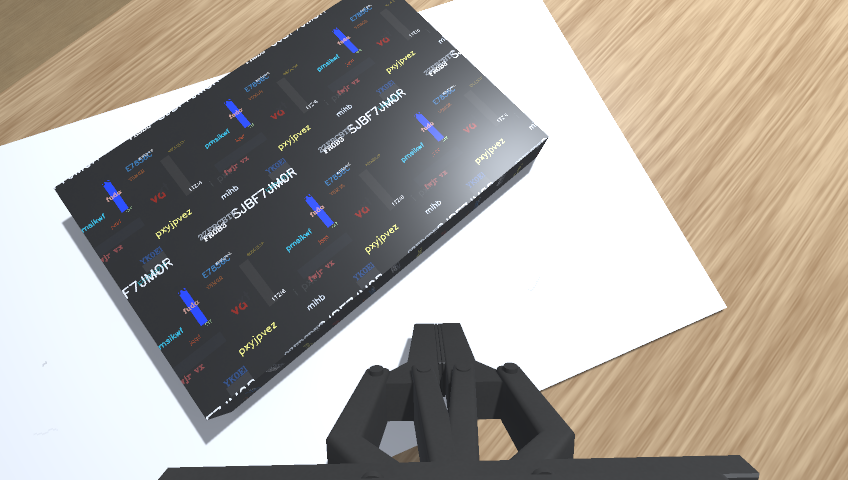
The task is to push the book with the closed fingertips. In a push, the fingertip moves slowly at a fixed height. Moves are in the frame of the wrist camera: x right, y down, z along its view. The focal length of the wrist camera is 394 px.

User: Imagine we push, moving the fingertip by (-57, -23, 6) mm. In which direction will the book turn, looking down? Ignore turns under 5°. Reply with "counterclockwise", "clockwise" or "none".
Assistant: clockwise

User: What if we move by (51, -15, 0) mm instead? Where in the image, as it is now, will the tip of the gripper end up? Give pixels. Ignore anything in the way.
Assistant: (556, 303)

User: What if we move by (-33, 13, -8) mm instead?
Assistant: (358, 373)
